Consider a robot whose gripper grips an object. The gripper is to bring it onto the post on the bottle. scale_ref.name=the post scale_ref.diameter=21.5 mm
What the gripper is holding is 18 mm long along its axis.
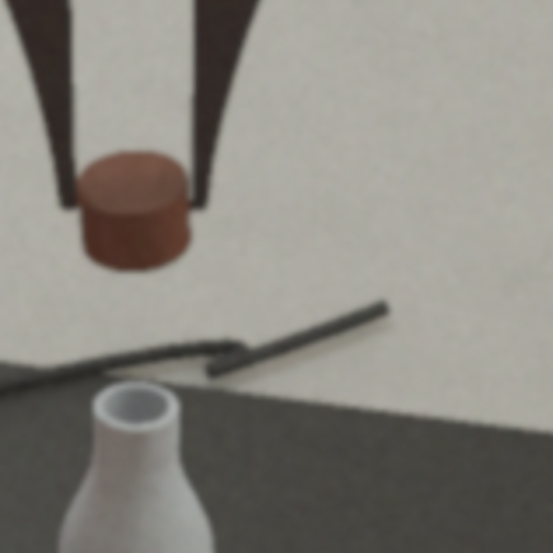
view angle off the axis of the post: 56 deg
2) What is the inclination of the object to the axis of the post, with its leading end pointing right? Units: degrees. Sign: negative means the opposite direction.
4
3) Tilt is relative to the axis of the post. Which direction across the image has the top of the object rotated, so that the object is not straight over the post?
Left
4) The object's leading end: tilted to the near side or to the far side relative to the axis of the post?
far side
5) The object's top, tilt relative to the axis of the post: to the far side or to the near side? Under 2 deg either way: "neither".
near side
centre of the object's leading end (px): [136, 241]
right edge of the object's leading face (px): [192, 238]
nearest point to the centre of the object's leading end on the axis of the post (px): [136, 249]
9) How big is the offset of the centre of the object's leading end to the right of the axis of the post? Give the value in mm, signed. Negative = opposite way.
0.2
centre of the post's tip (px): [135, 405]
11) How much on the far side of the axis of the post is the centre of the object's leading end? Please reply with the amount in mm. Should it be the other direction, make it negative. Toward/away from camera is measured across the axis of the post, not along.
4.0
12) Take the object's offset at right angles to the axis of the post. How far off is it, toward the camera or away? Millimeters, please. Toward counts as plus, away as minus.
-4.0 mm
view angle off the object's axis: 54 deg
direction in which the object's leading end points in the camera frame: [0.10, 0.78, 0.62]
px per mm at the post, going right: 3.9
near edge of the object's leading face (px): [137, 274]
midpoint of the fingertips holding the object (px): [133, 205]
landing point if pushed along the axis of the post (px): [136, 396]
